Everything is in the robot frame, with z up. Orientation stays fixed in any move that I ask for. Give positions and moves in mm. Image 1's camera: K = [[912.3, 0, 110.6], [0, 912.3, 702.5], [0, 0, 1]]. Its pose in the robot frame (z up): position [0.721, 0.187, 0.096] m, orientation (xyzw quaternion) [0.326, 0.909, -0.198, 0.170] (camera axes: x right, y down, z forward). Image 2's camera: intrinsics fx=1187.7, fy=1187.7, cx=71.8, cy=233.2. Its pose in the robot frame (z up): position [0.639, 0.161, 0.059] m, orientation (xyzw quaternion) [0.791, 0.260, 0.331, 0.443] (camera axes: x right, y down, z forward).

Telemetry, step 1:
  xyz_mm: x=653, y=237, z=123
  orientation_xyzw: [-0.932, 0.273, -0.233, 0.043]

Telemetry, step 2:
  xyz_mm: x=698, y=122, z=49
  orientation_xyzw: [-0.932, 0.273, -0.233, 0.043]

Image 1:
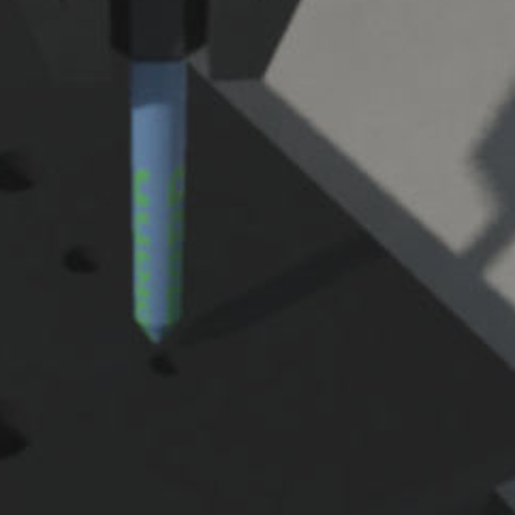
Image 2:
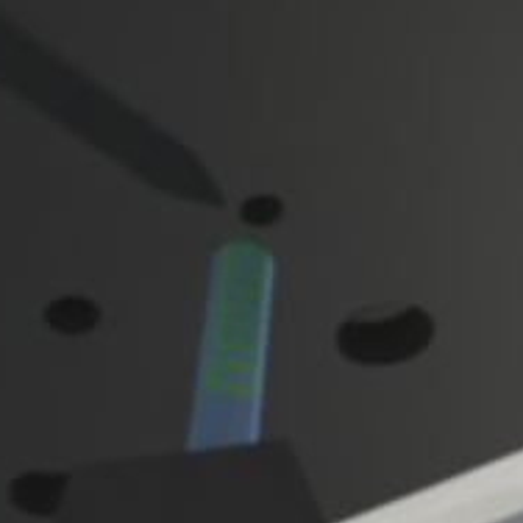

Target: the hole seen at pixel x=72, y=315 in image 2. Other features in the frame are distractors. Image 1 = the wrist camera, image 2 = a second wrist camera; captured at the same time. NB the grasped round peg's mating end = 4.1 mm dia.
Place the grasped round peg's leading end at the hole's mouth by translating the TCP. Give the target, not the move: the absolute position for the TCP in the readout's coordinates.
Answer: x=697, y=106, z=48
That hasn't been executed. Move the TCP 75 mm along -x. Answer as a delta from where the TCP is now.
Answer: x=-75, y=0, z=0
